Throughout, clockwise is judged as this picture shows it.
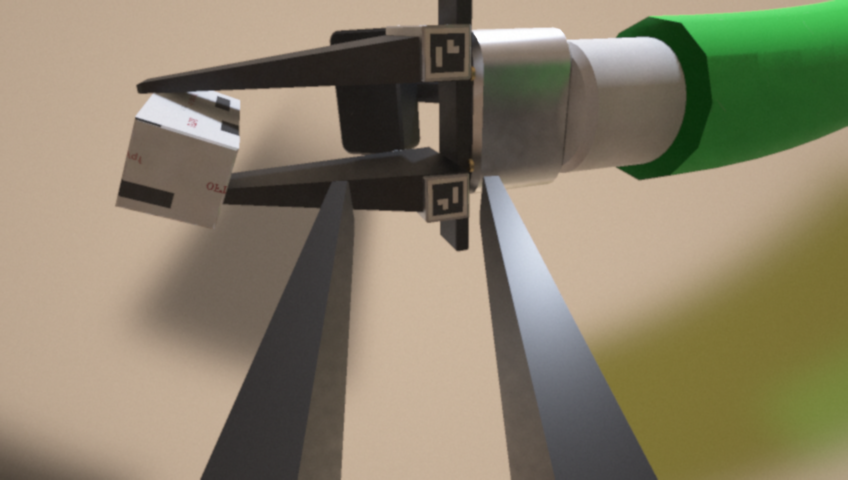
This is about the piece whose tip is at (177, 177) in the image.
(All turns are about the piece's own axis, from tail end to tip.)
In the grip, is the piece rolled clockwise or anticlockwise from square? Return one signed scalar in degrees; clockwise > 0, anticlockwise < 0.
24
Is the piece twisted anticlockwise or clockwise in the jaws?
clockwise
